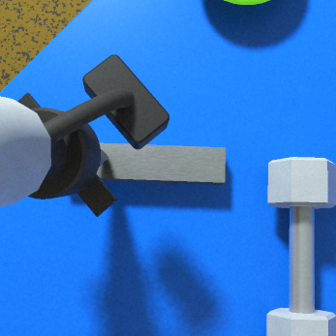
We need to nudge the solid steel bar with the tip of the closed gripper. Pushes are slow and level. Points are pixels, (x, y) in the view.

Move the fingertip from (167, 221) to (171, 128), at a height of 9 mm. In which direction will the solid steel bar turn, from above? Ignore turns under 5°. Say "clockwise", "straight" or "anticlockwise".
anticlockwise
